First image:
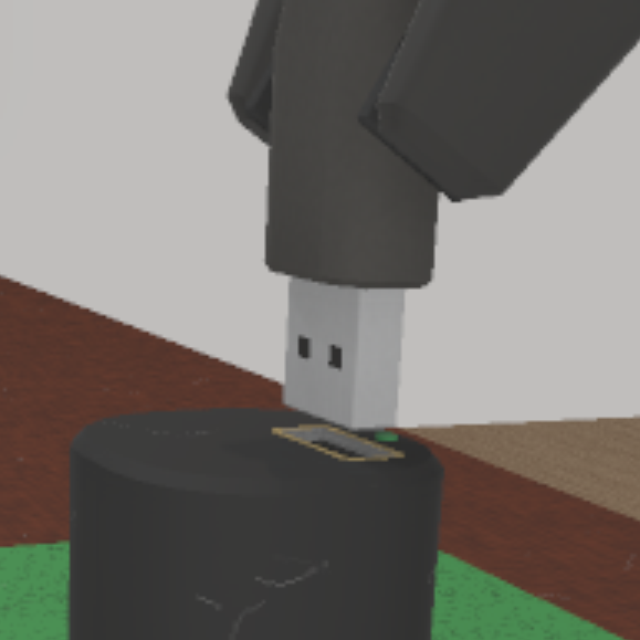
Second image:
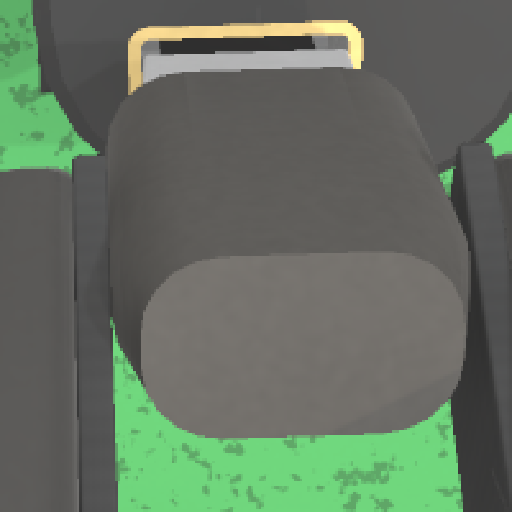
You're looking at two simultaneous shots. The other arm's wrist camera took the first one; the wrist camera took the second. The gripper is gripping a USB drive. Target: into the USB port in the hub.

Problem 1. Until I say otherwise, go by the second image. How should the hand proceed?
It's lined up and straight, so guide it straight in.
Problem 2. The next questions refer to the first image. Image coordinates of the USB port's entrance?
(336, 442)
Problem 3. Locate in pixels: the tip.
(338, 416)
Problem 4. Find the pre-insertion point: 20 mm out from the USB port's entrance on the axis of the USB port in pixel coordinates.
(350, 209)
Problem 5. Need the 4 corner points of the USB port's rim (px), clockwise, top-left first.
(277, 430), (324, 427), (398, 455), (350, 458)
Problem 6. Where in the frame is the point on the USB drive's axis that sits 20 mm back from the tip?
(351, 181)
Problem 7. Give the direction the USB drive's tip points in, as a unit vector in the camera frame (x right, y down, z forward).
[-0.06, 0.96, 0.28]
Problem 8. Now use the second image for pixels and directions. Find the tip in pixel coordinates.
(245, 87)
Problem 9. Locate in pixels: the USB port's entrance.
(245, 76)
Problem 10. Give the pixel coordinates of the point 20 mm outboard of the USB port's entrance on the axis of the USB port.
(271, 196)
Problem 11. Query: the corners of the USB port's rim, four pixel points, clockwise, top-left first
(140, 40), (349, 33), (347, 111), (142, 118)
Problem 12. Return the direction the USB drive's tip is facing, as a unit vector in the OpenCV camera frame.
[-0.02, -0.41, 0.91]
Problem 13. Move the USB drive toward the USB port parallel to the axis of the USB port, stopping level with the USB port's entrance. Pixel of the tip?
(243, 75)
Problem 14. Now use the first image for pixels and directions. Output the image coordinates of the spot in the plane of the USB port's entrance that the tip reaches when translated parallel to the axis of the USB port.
(336, 442)
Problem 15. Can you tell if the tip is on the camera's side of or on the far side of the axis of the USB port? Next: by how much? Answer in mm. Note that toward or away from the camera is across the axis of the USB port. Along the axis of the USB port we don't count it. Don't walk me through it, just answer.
0.1 mm to the camera's side
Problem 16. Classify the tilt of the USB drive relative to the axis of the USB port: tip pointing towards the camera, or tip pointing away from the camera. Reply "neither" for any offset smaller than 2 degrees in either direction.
neither
